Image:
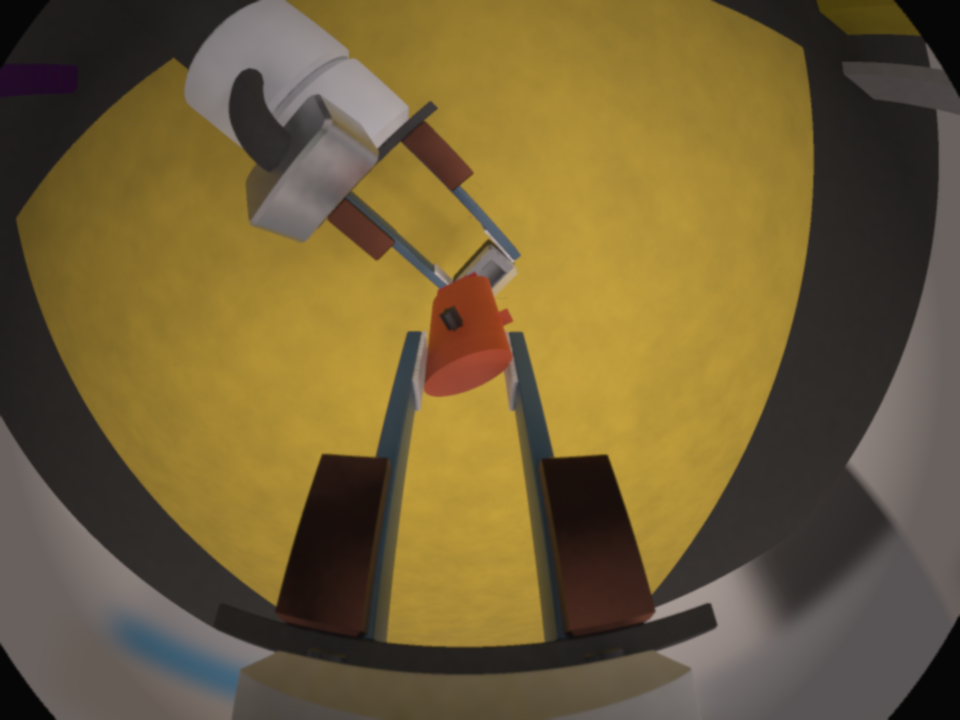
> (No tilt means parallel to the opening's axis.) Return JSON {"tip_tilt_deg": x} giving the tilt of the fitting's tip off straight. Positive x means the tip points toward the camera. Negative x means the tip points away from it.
{"tip_tilt_deg": -3.1}
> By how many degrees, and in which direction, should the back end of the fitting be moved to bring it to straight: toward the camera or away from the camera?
3.1°, away from the camera
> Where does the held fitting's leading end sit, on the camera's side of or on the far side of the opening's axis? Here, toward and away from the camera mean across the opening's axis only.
Camera's side
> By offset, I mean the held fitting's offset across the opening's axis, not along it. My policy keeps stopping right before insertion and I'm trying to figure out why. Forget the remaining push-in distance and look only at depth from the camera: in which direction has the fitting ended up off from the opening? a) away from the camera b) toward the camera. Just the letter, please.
b
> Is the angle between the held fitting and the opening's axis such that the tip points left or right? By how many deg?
Left, 2.7 degrees
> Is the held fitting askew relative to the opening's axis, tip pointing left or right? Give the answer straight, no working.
Left
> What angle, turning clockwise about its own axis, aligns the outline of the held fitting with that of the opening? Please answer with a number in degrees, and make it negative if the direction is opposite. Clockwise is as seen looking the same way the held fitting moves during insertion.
-23.0
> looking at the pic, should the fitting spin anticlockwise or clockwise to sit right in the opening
anticlockwise
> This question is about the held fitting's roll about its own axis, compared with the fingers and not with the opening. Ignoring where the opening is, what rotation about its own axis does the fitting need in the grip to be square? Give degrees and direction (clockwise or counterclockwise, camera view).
27.0° clockwise
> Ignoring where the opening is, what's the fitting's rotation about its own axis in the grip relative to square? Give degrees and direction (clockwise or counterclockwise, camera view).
27.0° counterclockwise
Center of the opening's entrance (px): (484, 281)
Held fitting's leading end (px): (459, 287)
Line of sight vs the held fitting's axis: 20.2 degrees
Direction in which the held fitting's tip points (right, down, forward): [-0.06, -0.52, 0.85]
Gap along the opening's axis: 26.0 mm
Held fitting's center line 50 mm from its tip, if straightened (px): (457, 338)
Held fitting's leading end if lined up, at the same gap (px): (486, 300)
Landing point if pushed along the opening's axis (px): (460, 269)
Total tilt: 4.1 degrees
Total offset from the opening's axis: 16.0 mm
